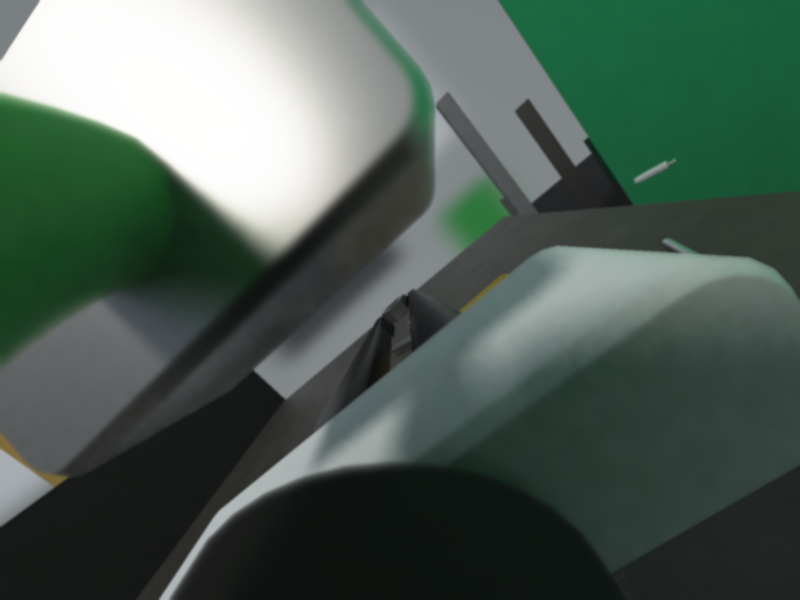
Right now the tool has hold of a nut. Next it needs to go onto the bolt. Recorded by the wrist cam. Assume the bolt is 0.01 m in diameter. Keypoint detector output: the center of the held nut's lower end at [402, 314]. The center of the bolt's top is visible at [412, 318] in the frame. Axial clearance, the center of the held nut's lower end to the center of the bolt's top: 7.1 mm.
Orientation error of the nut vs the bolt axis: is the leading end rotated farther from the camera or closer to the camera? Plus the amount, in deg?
closer, 2°

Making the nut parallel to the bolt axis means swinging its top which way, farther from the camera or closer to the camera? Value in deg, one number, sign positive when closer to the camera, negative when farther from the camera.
2

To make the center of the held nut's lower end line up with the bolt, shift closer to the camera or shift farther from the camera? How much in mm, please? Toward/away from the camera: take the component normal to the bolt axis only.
Unclear from this view: somewhere between 0.0 mm and 11.0 mm farther. I'd look again from closer, or from another side.
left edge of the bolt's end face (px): [407, 324]
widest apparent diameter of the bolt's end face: 15 px
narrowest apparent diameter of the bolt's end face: 4 px
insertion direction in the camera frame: [0.66, 0.73, 0.16]
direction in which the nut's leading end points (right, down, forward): [0.67, 0.73, 0.14]
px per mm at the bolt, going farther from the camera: 0.4
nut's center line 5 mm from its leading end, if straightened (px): [396, 308]
